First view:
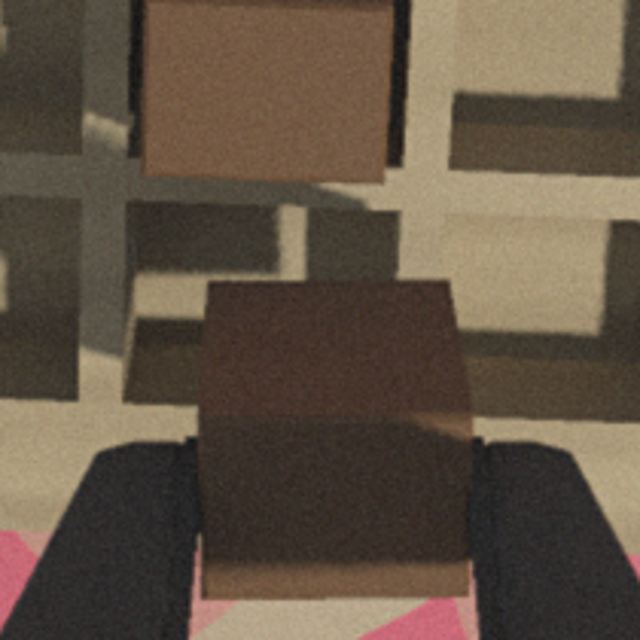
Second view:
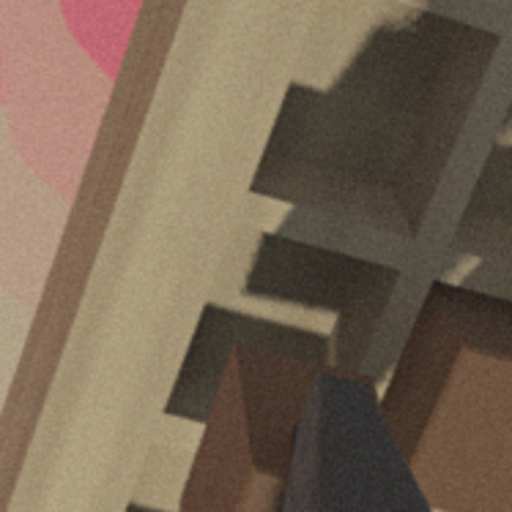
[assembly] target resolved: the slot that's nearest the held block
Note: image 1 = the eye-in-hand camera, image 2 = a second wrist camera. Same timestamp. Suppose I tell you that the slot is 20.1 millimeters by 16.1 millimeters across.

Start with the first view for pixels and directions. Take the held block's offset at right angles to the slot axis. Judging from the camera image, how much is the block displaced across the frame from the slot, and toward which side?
5.0 mm toward the right

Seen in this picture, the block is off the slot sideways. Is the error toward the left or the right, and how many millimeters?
Toward the right, 5.0 mm

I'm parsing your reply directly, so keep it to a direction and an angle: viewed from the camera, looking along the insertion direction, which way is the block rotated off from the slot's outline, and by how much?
counterclockwise 2°

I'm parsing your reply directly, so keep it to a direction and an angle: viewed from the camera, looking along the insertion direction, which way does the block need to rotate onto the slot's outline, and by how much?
clockwise 2°

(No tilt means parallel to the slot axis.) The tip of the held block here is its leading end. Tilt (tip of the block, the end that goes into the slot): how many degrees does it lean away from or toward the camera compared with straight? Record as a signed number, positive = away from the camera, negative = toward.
-2°
